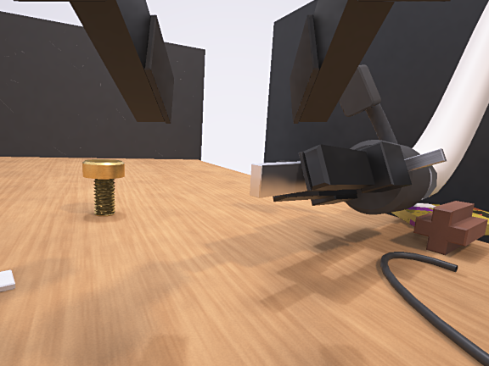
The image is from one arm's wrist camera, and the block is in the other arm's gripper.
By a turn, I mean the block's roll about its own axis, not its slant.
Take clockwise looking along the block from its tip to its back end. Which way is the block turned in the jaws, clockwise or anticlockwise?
Clockwise
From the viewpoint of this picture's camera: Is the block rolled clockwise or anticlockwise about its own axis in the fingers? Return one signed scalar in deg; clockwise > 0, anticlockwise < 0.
24.4
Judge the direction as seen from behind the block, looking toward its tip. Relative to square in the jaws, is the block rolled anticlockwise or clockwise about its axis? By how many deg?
Anticlockwise, 24.4°
